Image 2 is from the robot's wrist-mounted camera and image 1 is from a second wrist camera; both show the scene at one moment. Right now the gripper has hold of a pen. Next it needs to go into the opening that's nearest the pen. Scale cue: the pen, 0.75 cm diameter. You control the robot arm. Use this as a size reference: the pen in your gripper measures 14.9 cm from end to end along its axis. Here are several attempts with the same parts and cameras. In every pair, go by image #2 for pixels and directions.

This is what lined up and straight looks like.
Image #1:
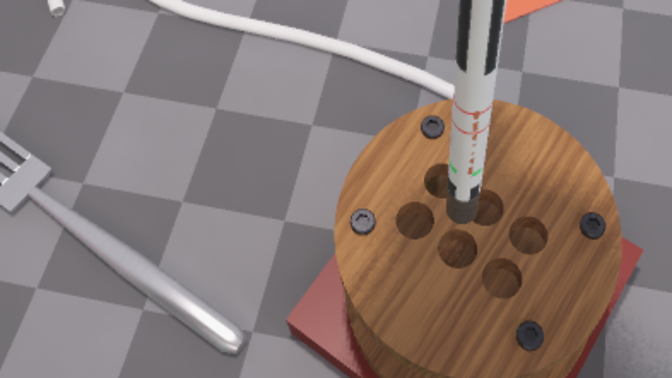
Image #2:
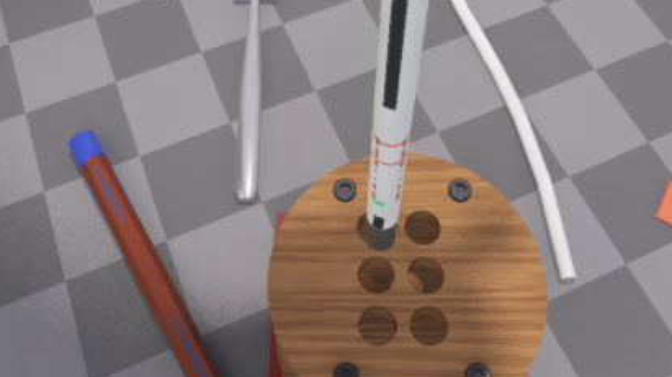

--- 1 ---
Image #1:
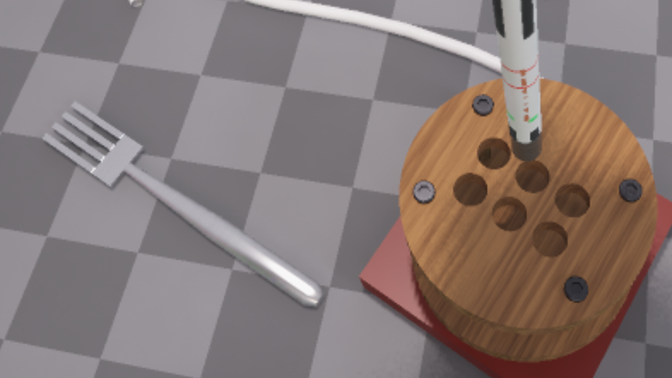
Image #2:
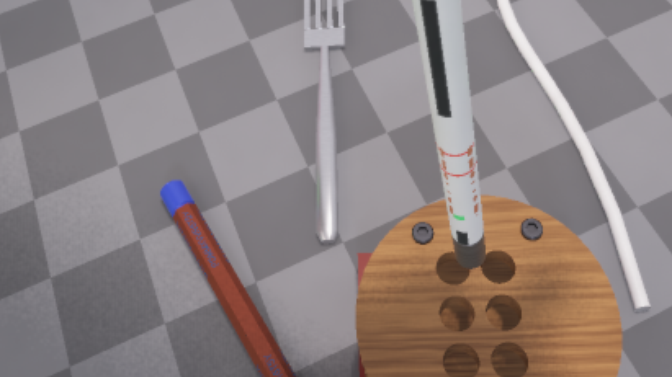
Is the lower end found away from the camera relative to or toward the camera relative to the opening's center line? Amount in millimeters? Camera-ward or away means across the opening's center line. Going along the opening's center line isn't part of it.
toward, 2.4 mm

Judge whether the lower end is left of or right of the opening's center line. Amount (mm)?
right, 2.4 mm

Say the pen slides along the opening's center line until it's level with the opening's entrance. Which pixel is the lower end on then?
(464, 322)
